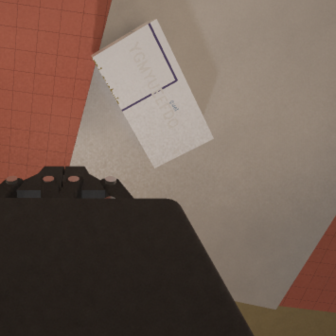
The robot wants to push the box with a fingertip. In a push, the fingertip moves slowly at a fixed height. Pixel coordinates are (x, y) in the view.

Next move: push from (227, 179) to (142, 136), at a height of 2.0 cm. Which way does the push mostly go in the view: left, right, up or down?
left

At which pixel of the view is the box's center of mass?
(151, 95)

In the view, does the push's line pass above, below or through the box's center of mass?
Below it

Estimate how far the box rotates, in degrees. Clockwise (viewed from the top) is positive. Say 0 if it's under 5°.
30
